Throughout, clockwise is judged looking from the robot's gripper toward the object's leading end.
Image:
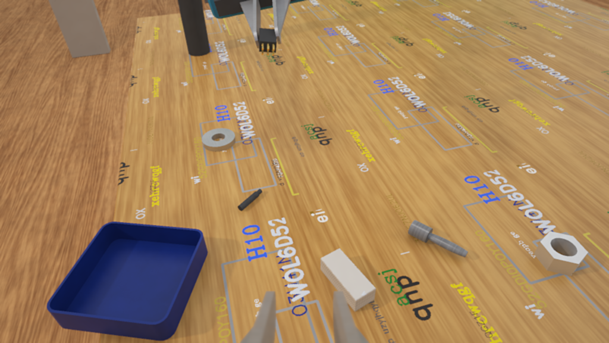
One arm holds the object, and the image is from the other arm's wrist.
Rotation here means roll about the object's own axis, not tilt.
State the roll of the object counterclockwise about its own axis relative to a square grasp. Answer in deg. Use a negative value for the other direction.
17
